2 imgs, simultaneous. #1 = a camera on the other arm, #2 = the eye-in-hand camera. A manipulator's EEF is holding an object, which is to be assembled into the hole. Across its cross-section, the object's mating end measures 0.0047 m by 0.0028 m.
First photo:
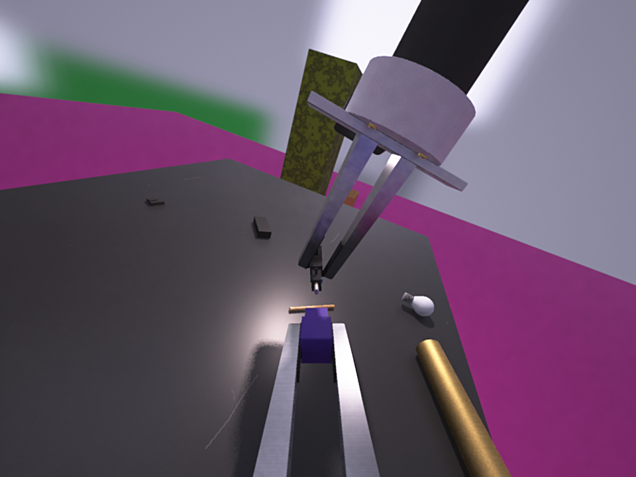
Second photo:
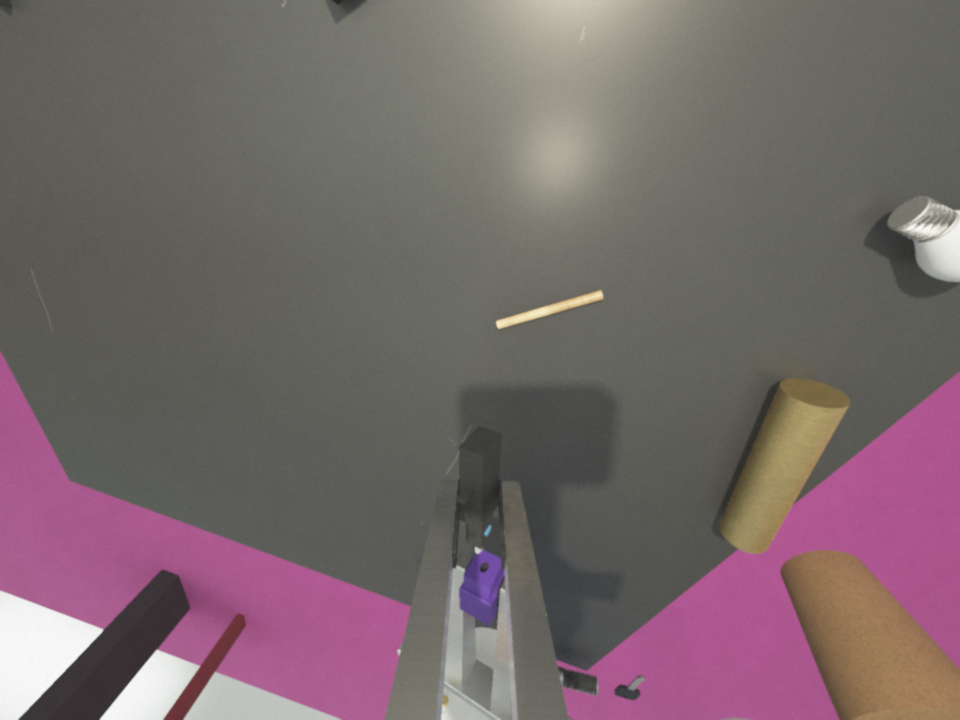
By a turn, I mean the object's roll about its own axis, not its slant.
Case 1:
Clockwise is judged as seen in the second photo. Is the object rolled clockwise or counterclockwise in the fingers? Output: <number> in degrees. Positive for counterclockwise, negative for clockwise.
-28

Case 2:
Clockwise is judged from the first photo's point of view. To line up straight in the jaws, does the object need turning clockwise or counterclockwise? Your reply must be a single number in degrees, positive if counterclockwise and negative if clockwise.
-28
